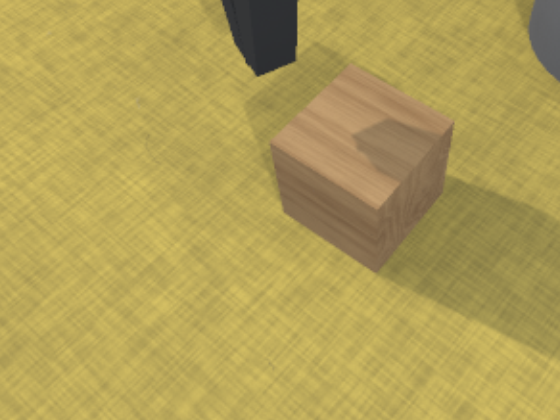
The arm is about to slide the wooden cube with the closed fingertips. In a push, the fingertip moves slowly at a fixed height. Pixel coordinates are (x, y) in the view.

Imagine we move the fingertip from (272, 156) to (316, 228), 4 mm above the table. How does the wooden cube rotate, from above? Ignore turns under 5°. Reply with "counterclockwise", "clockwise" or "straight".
counterclockwise
